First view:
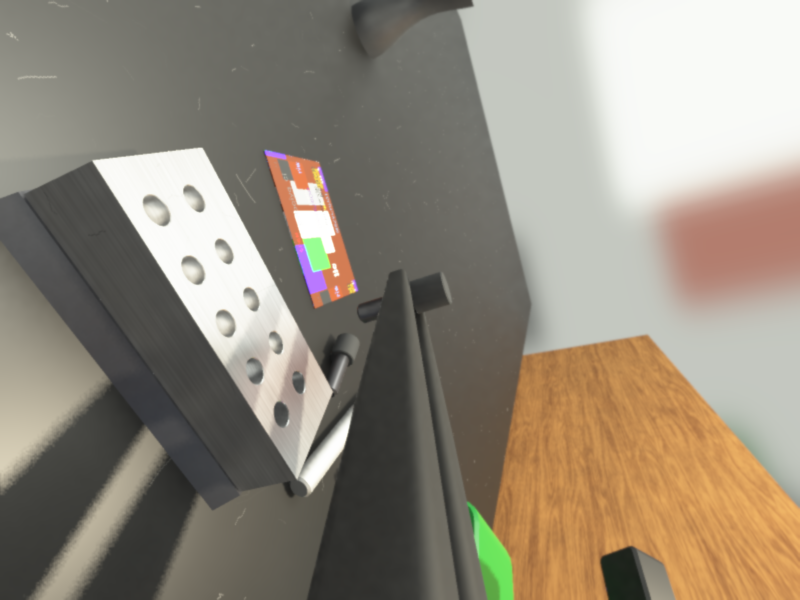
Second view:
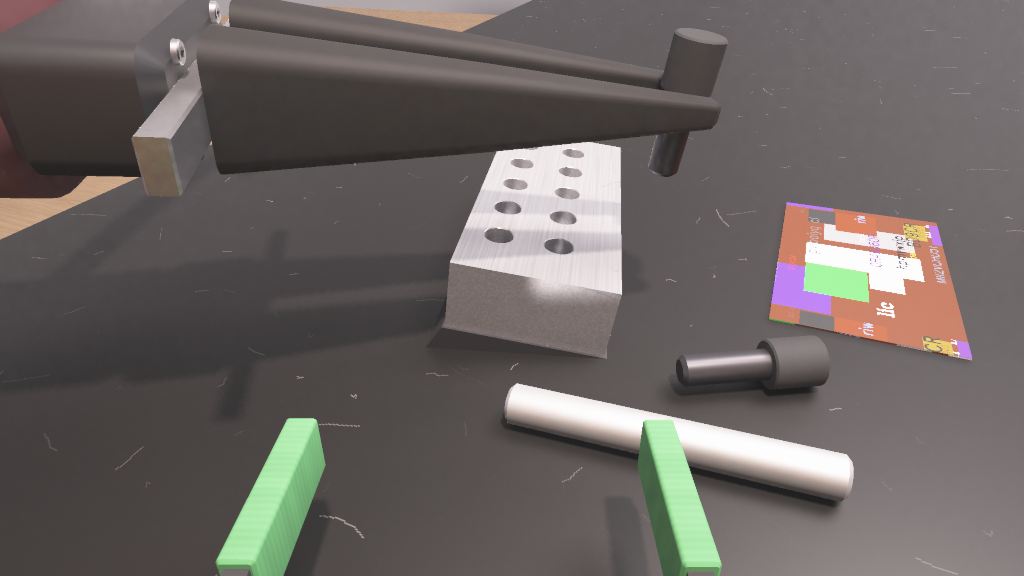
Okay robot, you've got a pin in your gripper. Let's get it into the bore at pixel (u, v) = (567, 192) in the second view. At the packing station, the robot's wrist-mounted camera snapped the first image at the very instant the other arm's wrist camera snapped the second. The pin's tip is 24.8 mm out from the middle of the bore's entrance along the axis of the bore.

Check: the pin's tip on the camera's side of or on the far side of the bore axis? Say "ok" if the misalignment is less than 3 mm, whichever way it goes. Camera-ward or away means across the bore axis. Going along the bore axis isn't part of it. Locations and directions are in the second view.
camera's side
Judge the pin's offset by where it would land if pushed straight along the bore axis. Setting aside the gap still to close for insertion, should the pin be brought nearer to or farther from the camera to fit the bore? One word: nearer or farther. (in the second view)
farther
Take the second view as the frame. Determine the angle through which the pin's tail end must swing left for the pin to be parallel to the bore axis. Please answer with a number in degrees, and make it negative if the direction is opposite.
0
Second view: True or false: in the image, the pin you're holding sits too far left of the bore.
False
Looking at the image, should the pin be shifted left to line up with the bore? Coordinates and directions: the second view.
Yes
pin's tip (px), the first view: (360, 314)
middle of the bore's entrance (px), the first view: (251, 299)
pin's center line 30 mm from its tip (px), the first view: (428, 293)
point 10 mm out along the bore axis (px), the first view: (276, 290)
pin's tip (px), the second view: (661, 172)
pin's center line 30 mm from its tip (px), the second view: (692, 66)
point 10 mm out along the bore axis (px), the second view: (572, 166)
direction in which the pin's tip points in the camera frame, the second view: [-0.13, 0.81, 0.58]
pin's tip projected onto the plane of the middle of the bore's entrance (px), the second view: (640, 245)
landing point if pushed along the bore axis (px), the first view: (307, 330)
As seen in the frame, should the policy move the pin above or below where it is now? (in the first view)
Above
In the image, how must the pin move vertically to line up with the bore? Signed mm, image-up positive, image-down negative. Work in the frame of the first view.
+18.1 mm
